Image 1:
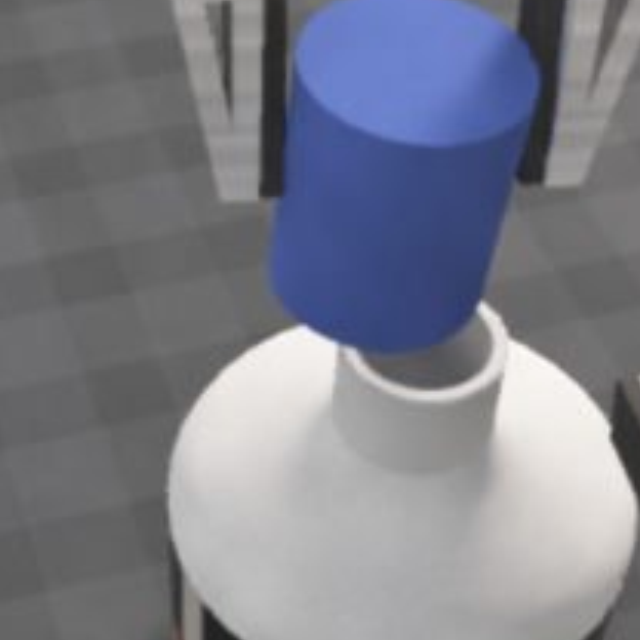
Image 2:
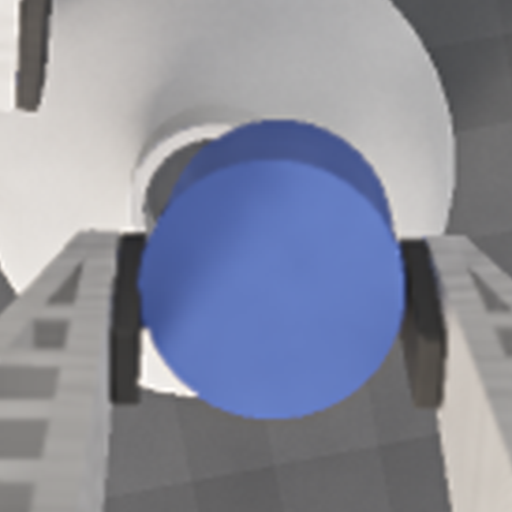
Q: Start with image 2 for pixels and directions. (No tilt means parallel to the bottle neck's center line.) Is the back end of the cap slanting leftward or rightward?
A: It slants leftward.
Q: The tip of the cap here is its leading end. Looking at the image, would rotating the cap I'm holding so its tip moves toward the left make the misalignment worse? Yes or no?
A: No
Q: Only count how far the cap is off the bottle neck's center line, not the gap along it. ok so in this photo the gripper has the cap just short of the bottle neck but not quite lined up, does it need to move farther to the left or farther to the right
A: farther to the left
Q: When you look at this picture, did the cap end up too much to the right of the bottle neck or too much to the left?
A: right
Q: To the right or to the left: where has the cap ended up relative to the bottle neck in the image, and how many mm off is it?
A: To the right, 6.0 mm
